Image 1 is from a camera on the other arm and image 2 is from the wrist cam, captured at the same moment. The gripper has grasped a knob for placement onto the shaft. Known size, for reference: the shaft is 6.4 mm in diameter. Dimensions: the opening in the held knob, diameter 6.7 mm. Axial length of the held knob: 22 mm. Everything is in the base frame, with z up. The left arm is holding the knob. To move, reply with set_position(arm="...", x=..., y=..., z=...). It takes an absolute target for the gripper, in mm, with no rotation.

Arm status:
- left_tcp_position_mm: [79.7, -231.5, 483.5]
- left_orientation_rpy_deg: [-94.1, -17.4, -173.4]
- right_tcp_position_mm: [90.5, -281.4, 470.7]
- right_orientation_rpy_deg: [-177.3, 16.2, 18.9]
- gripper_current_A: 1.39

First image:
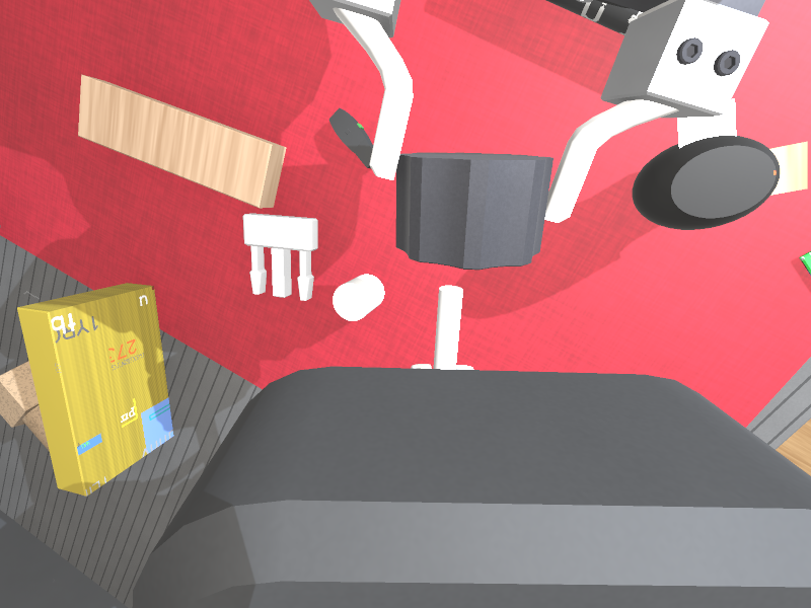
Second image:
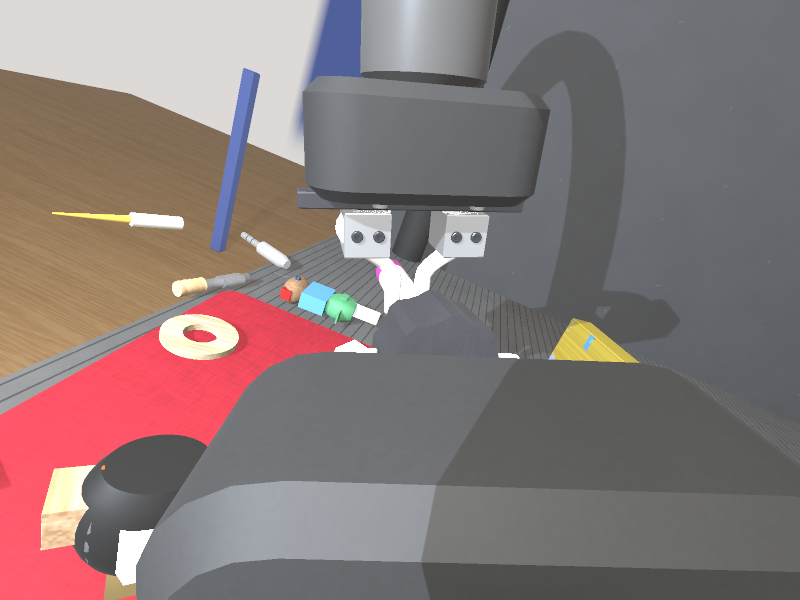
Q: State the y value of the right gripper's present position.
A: -281.4

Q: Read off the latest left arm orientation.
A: [-94.1, -17.4, -173.4]

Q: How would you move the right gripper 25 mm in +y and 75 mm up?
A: set_position(arm="right", x=90.5, y=-256.4, z=545.7)
